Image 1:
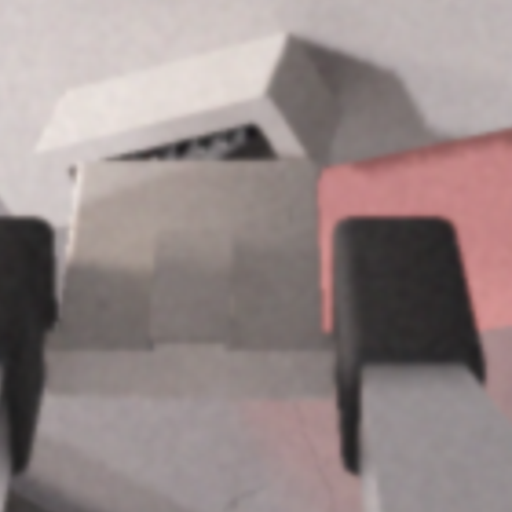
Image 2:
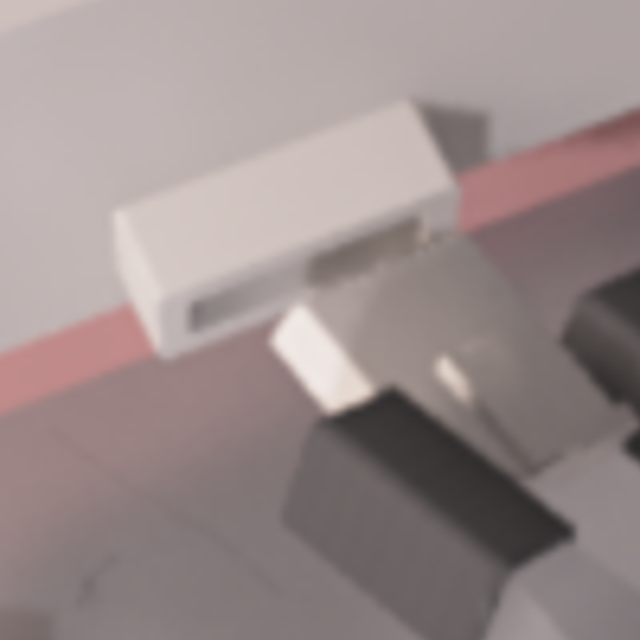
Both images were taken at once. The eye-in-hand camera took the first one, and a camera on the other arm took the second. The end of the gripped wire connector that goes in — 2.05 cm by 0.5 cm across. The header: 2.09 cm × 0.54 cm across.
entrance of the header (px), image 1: (172, 167)
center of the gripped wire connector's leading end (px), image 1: (198, 180)
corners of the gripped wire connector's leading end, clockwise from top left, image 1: (78, 159), (317, 159), (316, 201), (81, 201)
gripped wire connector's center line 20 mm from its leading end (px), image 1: (191, 363)
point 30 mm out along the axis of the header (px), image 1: (52, 444)
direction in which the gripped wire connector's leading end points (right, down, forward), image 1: [0.00, -0.55, 0.83]
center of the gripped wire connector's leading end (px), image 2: (369, 283)
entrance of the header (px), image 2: (309, 272)
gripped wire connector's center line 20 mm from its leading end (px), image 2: (528, 474)
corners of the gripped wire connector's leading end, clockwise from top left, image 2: (296, 301), (465, 228), (436, 266), (268, 341)
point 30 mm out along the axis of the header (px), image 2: (471, 593)
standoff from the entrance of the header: 2.8 mm
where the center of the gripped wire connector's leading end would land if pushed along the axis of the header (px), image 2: (354, 254)
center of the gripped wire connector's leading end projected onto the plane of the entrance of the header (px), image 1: (207, 158)

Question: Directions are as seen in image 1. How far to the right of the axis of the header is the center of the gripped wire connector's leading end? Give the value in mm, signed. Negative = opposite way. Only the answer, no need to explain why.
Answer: 2.5

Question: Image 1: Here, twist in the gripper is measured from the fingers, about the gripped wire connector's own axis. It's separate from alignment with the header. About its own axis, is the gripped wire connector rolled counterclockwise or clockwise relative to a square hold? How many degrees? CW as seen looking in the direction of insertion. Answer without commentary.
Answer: 0°

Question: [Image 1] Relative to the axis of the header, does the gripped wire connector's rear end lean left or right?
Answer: right

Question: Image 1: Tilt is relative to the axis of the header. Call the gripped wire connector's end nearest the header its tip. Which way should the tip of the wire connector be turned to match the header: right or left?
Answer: Right

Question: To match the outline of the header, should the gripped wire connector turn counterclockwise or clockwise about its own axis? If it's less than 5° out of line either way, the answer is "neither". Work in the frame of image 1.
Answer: counterclockwise

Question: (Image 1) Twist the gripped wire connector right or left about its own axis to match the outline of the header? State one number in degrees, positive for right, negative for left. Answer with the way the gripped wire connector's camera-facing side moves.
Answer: -29

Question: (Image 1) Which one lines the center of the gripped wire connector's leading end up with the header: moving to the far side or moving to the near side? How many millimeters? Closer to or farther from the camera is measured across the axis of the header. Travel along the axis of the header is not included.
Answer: far side, 2.9 mm

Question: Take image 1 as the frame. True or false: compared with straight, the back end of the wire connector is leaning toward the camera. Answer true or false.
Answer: true

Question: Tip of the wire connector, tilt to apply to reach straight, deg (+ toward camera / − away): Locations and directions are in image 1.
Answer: 6°
